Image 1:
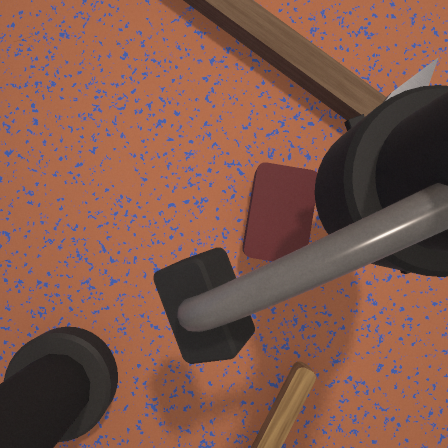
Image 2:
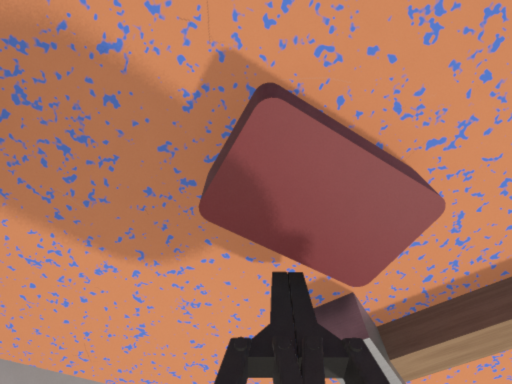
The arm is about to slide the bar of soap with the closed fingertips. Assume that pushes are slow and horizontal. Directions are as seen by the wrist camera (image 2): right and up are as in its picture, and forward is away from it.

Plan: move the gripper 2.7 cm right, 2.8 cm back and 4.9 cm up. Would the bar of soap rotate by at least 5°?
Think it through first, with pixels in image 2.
The push goes from (286, 281) to (365, 174).
In image 2, it goes mostly up.
The center of mass is at (316, 192).
The push's line passes right of the center of mass.
Pushing up, right of the center of mass, turns it counterclockwise.
Answer: Yes.
